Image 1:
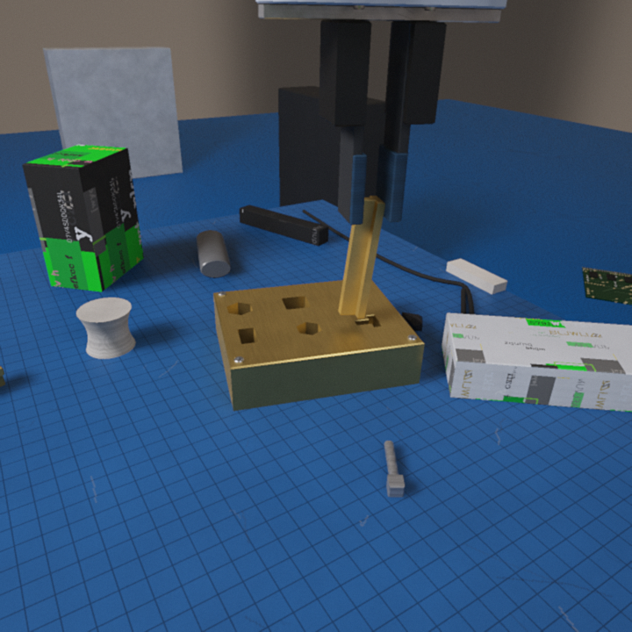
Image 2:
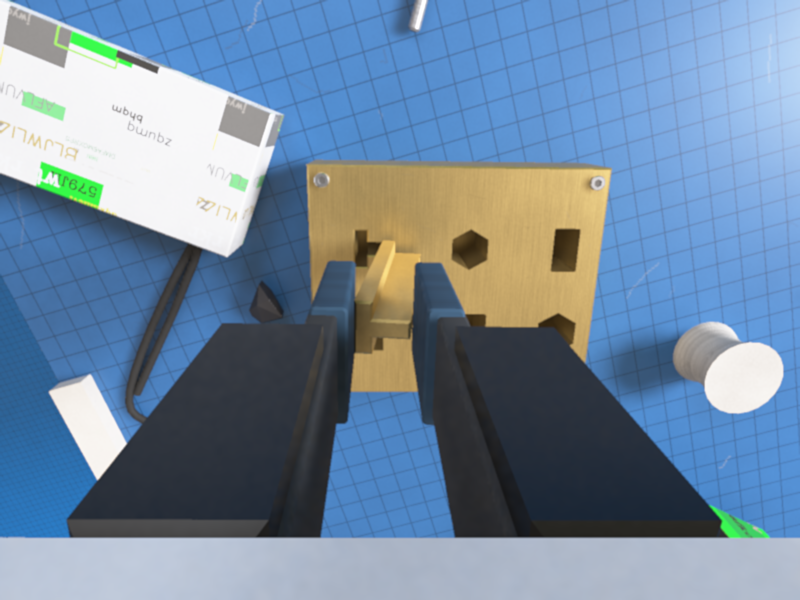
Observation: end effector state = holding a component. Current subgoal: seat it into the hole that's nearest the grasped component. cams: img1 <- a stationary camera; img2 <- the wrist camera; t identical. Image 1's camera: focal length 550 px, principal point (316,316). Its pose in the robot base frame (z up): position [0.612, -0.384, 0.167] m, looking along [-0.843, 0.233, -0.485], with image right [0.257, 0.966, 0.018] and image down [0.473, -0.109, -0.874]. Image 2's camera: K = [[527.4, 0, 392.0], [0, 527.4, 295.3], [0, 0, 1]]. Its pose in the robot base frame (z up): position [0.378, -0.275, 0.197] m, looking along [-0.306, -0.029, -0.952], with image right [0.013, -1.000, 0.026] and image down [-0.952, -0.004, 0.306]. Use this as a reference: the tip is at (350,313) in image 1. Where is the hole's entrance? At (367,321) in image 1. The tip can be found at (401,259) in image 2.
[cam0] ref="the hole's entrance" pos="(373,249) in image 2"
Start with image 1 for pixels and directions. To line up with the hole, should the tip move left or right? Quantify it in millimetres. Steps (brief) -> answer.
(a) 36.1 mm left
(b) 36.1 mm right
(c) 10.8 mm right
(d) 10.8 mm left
Tip at (350,313), hole at (367,321)
Gap along the axis ≈ 5.6 mm
Pushed straight in, it lands at (349,321)
Its miss has a component of 17.4 px left
Scale that way ≈ 1.61 px/mm
Offset = 17.4 / 1.61 = 10.8 mm
=> c
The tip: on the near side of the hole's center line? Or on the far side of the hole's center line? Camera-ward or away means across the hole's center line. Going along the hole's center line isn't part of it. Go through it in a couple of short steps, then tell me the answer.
Image 1: tip at (350,313), hole at (367,321)
Image 2: tip at (401,259), hole at (373,249)
Let g be the gap along the axis, d the offset away from image 1's camera, and s the offset to the right in image 1
s ≈ -10.8 mm
In image 1 it looks 4.1 mm out along the axis: 0.87 g + 0.49 d + 0.01 s = 4.1
In image 2 it looks 3.3 mm out along the axis: 0.22 g + 0.92 d - 0.31 s = 3.3
Solving: g = 5.6 mm, d = -1.4 mm
=> Near side
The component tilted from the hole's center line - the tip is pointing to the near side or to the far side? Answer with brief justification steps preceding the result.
If it were straight, the component would be seen about 61° from end-on
It's seen about 64° from end-on
Its tail end leans 64 - 61 = 3° to the far side, so its tip points to the near side
=> Near side
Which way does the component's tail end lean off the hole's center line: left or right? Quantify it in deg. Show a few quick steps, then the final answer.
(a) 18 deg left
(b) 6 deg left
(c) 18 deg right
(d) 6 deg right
Tip at (350,313)
50 mm back along its center line: (363,237)
If it were straight, that would be at (354,237)
The difference has a component of 8.7 px right
At about 1.74 px/mm, that's 8.7 / 1.74 = 5.0 mm
Its tail end leans asin(5.0 / 50) = 6° that way, so its tip points left
=> d
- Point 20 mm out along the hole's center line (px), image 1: (369,292)
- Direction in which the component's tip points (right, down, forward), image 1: [-0.12, 0.88, 0.46]
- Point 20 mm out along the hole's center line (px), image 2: (372,261)
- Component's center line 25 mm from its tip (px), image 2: (396,277)
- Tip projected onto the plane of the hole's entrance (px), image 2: (400,255)
